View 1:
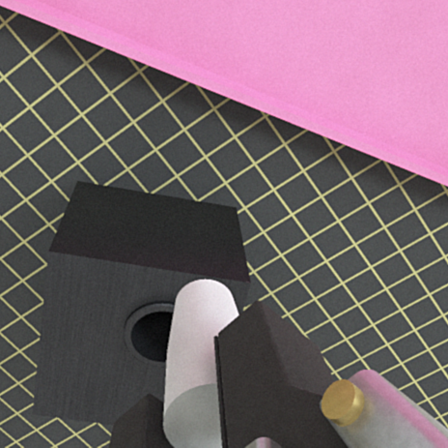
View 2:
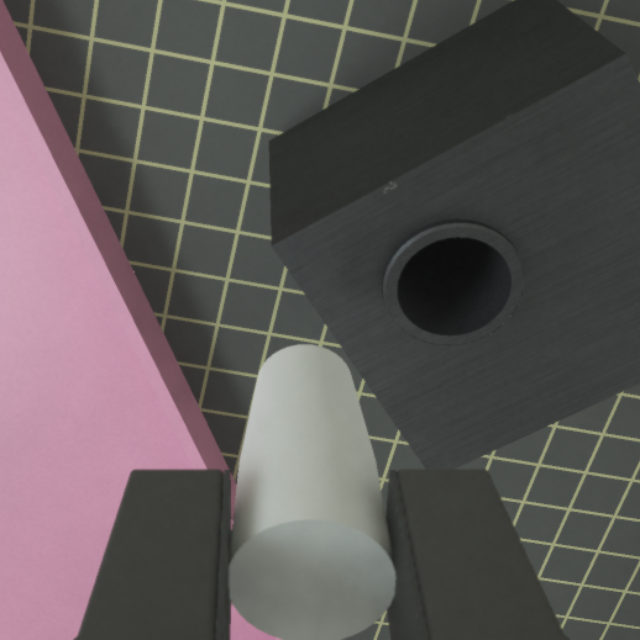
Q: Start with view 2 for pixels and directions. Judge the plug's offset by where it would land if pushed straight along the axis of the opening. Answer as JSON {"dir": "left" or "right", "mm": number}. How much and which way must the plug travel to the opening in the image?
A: {"dir": "right", "mm": 23.0}
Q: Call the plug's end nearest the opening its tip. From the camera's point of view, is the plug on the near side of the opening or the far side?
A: The far side.
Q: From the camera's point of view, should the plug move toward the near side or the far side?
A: Toward the near side.
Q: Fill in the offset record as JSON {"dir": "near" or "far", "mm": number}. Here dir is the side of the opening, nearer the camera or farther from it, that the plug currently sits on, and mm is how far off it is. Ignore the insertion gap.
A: {"dir": "far", "mm": 1.3}
